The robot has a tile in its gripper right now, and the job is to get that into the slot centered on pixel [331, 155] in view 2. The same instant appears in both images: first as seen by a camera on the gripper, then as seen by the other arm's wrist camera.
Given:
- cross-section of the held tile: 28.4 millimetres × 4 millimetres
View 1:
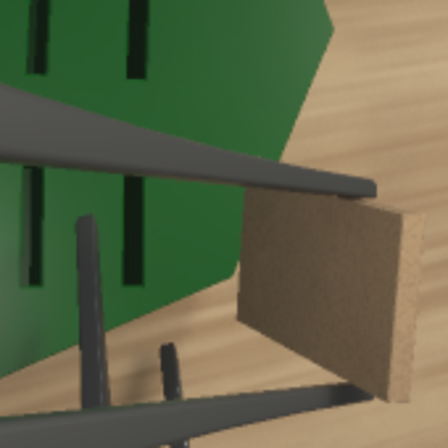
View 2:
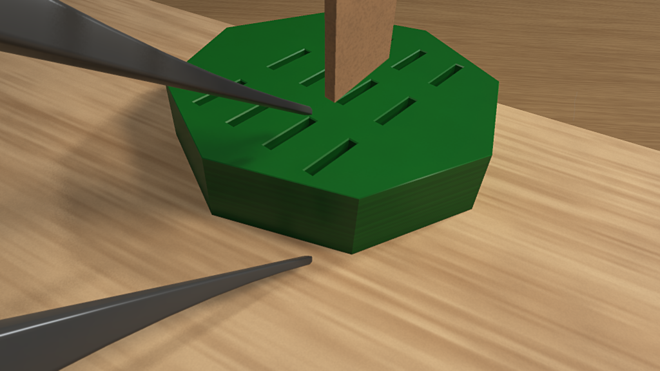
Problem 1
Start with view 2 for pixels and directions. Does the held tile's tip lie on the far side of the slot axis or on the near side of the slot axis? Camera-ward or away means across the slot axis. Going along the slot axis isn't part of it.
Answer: near side
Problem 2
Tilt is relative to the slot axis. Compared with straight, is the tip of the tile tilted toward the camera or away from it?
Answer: The tip is tilted 12° away from the camera.
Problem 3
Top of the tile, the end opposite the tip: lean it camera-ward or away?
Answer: Away
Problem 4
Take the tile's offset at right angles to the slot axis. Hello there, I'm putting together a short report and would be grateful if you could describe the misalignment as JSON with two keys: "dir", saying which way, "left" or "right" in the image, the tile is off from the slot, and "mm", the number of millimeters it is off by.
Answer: {"dir": "right", "mm": 7}
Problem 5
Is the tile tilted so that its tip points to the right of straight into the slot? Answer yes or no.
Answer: yes
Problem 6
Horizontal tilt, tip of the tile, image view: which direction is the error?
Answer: Right
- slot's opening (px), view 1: (133, 223)
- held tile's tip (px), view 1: (249, 248)
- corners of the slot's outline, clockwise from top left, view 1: (124, 159), (143, 160), (142, 286), (123, 286)
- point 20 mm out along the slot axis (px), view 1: (151, 217)
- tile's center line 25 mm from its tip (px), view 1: (303, 269)
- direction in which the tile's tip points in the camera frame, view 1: [-0.51, -0.18, 0.84]
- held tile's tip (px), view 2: (358, 77)
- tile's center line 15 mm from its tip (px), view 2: (360, 38)
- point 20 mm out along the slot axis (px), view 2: (334, 115)
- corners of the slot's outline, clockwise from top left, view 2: (304, 169), (349, 138), (357, 142), (312, 174)
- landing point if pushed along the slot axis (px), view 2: (347, 179)
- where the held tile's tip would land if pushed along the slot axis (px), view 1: (192, 254)
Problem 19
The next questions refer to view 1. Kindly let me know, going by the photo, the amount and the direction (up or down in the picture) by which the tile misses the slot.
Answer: Down, 7 mm
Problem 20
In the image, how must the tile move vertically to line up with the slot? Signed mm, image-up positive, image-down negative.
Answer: +7 mm
